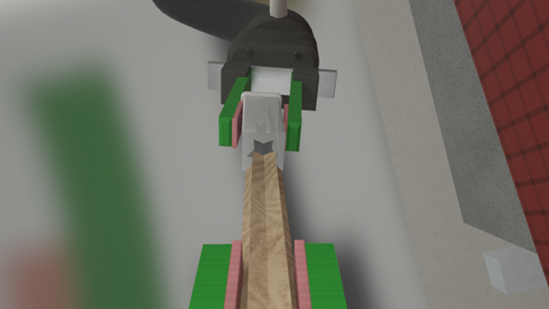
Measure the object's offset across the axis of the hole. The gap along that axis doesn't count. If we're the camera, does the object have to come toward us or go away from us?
away from us
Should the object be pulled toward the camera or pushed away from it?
pushed
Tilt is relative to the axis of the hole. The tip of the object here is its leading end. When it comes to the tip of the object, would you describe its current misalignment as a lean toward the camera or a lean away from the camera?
Away
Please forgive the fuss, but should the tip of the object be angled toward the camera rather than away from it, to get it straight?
Yes
